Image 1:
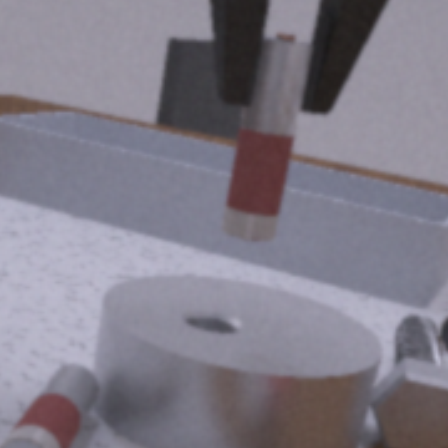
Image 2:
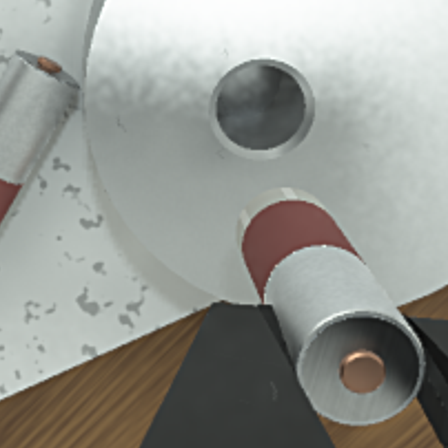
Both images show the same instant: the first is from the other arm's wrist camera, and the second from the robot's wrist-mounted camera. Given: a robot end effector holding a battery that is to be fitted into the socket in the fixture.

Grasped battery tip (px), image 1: x=247, y=234
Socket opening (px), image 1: x=212, y=321
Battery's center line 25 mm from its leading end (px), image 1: x=265, y=140
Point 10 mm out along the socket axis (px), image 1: x=218, y=288
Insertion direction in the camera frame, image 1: [-0.15, 0.93, 0.32]
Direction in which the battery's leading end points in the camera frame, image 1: [-0.15, 0.93, 0.32]
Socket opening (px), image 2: x=261, y=109
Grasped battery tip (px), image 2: x=283, y=231
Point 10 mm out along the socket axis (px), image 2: x=271, y=122
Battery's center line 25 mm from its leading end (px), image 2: x=316, y=290
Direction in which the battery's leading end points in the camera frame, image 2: [0.09, -0.23, 0.97]
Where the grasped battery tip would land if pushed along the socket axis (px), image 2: x=253, y=179
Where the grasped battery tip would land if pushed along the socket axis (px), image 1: x=227, y=337
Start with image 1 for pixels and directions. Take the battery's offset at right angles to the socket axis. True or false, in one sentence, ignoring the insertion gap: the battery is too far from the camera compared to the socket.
False, it is not too far from the camera.
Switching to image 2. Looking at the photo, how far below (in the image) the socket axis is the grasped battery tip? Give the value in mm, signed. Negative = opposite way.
13
